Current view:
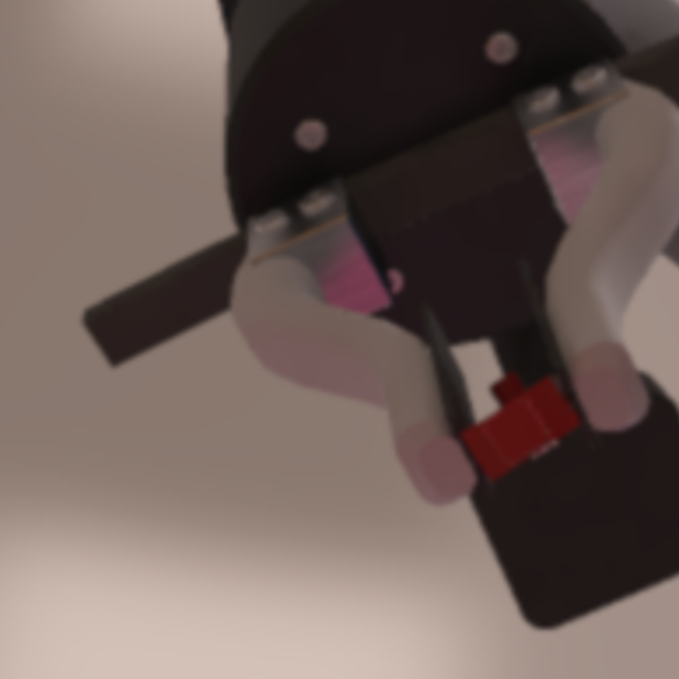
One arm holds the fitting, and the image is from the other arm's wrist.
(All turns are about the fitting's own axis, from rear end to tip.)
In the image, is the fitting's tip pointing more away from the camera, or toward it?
Toward

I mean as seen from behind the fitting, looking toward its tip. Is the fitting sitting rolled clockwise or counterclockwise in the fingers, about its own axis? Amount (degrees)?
Clockwise, 9°

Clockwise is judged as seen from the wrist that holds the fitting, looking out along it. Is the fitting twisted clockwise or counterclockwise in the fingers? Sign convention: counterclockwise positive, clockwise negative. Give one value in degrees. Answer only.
-9
